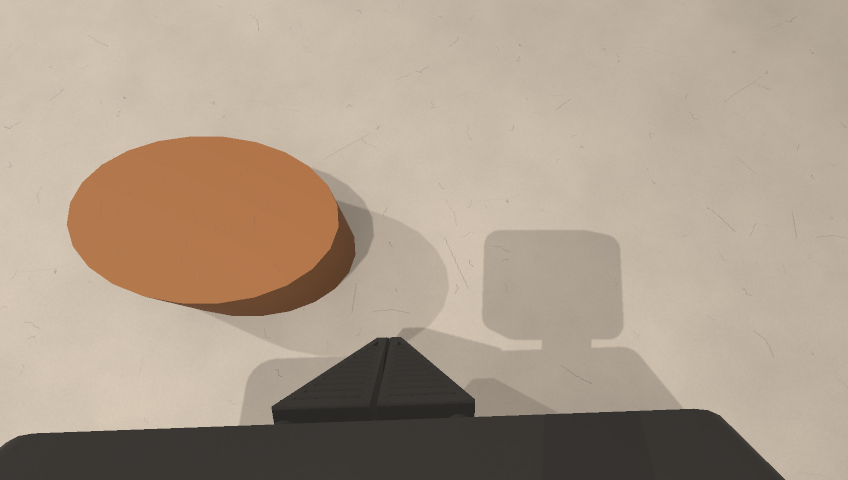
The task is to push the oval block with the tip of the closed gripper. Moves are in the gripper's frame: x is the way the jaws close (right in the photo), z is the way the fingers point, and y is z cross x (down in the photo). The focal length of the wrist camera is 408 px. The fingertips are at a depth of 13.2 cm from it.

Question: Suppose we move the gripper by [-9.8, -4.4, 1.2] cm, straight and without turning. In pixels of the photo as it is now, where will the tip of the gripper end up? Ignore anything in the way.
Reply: [76, 219]

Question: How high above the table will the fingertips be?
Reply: 4.3 cm

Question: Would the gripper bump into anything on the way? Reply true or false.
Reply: true
